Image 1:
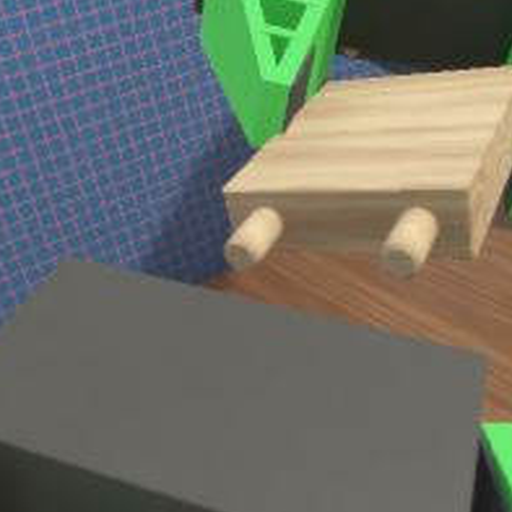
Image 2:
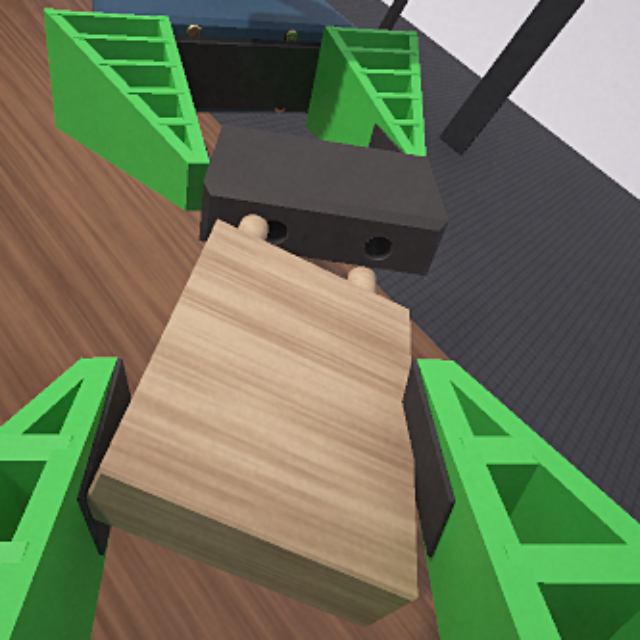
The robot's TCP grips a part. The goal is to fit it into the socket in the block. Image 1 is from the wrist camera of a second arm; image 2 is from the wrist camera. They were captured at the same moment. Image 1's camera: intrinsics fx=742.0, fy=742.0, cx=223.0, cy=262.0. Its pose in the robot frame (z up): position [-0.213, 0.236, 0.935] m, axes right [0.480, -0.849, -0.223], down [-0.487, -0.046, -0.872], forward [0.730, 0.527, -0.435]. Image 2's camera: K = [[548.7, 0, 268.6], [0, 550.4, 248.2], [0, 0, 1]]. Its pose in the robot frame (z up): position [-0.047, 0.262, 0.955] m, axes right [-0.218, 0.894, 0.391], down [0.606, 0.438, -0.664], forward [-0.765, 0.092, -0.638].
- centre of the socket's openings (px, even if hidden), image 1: [250, 342]
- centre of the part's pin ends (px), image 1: [314, 260]
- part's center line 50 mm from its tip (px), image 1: [412, 119]
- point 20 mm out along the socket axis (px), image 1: [293, 258]
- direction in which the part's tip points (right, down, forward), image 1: [-0.45, 0.53, -0.72]
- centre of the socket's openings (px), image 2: [326, 240]
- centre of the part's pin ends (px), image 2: [309, 251]
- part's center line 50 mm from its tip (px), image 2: [259, 484]
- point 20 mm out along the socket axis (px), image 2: [327, 301]
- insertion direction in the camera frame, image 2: [0.07, -0.60, 0.80]
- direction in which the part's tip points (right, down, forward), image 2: [0.18, -0.58, 0.79]
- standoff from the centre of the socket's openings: 13 mm
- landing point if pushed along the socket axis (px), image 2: [309, 215]
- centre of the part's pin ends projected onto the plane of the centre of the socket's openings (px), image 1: [287, 316]
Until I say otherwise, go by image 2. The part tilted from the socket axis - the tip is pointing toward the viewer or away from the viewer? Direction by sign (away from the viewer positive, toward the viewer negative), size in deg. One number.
1
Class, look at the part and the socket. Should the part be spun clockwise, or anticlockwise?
anticlockwise
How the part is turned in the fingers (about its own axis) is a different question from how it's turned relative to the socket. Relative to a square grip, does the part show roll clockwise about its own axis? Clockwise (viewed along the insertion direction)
yes
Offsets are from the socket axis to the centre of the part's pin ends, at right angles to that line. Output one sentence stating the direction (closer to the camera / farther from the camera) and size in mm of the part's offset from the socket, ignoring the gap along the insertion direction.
The part is 7 mm closer to the camera.
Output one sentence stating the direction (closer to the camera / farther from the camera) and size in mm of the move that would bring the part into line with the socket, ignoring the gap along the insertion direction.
Move it 7 mm farther from the camera.
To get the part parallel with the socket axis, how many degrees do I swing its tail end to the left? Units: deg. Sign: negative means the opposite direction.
-6
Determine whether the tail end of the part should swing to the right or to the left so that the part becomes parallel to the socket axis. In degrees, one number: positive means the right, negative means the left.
6
